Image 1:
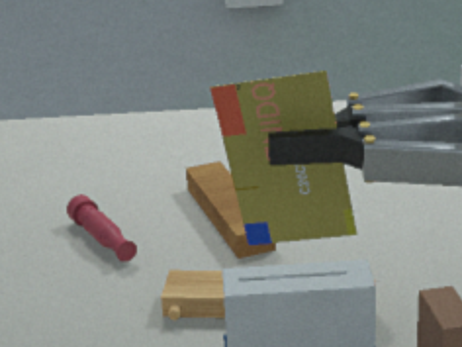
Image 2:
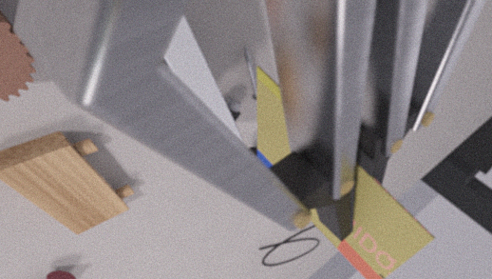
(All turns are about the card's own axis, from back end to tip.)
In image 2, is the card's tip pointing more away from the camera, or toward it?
away
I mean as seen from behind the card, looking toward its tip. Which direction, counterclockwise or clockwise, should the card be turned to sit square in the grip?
counterclockwise
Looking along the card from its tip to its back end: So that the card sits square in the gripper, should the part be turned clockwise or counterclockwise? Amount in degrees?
clockwise, 13°
